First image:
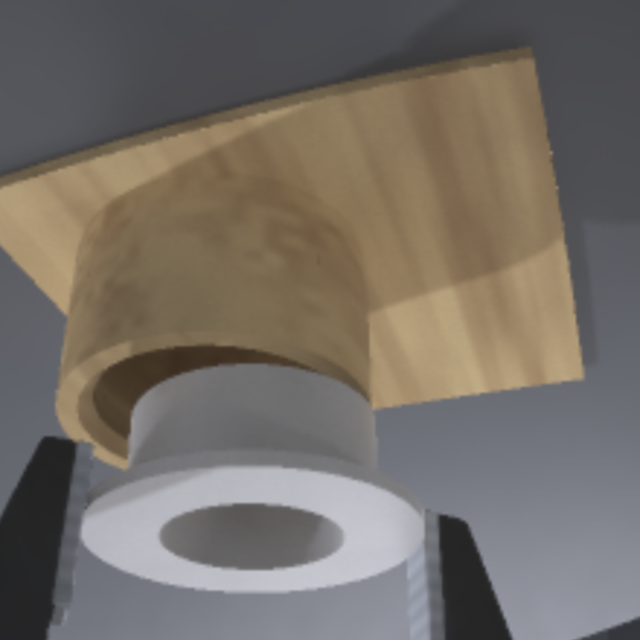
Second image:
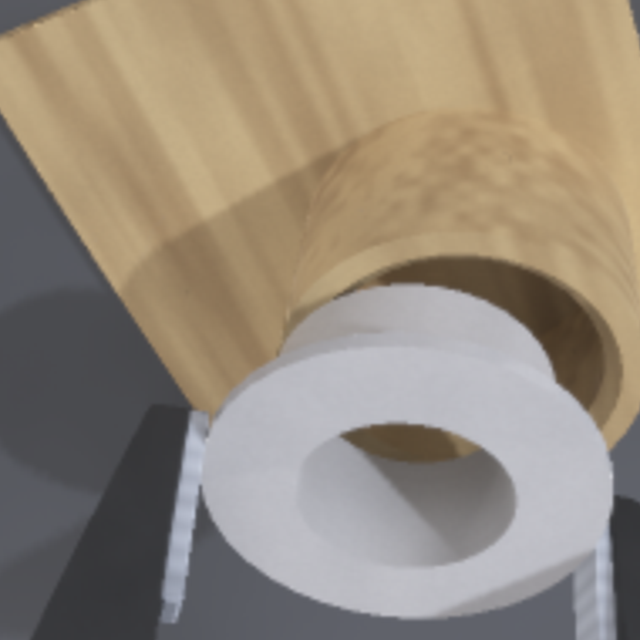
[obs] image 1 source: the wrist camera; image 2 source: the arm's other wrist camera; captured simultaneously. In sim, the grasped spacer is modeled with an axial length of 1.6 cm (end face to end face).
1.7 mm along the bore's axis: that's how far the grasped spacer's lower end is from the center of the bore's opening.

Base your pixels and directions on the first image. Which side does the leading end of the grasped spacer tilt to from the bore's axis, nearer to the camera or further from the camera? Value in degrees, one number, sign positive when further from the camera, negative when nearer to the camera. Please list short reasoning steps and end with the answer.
If it were straight, the grasped spacer would be seen about 62° from end-on
It's seen about 63° from end-on
Its rear end leans 63 - 62 = 1° further from the camera, so its leading end points nearer to the camera
Answer: -1
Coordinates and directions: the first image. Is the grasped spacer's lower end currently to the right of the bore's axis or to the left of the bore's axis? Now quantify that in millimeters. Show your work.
Leading end at x=253, y=426, bore at x=213, y=419
Gap along the axis ≈ 1.7 mm
Pushed straight in, it lands at x=253, y=415
Its miss has a component of 39.8 px to the right
Scale that way ≈ 7.33 px/mm
Offset = 39.8 / 7.33 = 5.4 mm
Answer: 5.4 mm right
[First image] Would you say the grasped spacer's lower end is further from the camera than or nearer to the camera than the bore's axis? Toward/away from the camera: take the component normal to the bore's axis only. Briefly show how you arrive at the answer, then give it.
The first image: leading end at x=253, y=426, bore at x=213, y=419
The second image: leading end at x=414, y=394, bore at x=462, y=380
Let g be the gap along the axis, d the offset away from the first image's camera, and s the offset to the right in the first image
s ≈ 5.4 mm
In the first image it looks 0.8 mm out along the axis: 0.88 g + 0.48 d - 0.01 s = 0.8
In the second image it looks 1.9 mm out along the axis: 0.7 g - 0.71 d - 0.04 s = 1.9
Solving: g = 1.7 mm, d = -1.3 mm
Answer: Nearer
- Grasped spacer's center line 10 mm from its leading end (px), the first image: x=252, y=494
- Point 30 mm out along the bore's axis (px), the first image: x=206, y=631
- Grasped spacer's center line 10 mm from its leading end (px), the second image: x=408, y=457
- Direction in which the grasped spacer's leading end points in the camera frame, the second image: [0.03, -0.77, 0.64]
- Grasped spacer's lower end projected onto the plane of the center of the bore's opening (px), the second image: x=415, y=384
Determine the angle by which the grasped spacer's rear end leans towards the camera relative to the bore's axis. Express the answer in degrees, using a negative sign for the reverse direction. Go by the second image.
1
